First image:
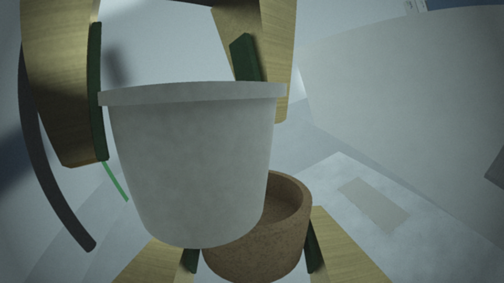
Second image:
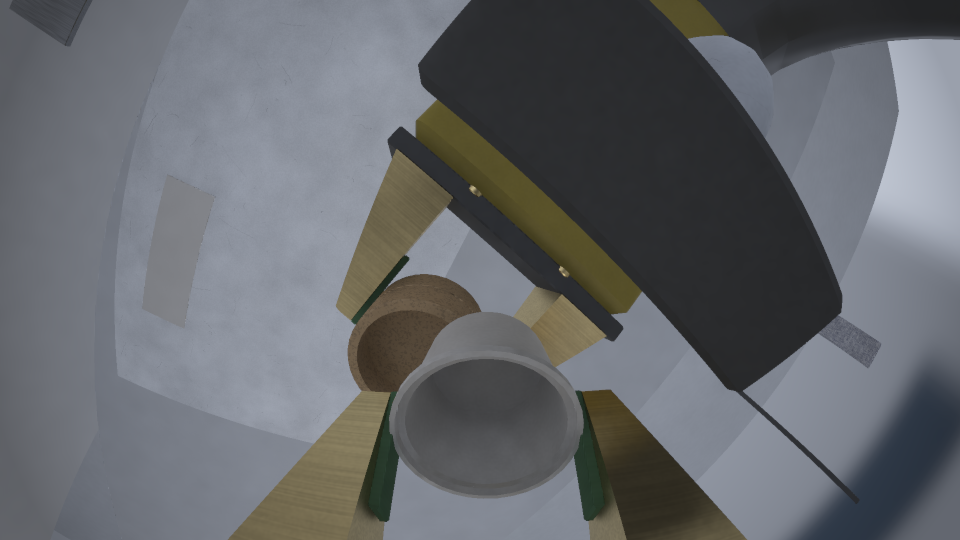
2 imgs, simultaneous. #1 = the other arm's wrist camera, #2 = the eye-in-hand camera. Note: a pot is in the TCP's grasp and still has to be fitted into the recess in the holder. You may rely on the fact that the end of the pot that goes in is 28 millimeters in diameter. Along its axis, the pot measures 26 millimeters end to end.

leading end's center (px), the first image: (200, 203)
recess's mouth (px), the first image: (252, 192)
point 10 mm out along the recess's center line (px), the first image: (252, 162)
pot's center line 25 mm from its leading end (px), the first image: (191, 87)
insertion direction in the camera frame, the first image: [0.00, 0.96, 0.28]
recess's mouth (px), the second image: (414, 366)
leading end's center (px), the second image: (486, 366)
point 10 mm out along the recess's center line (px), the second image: (406, 386)
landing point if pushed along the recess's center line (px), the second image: (486, 354)
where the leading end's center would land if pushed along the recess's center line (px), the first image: (204, 223)
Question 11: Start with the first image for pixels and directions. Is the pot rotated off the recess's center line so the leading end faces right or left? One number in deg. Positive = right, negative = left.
-0.8
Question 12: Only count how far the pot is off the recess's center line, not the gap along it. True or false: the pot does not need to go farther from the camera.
False
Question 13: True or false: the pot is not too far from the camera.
True
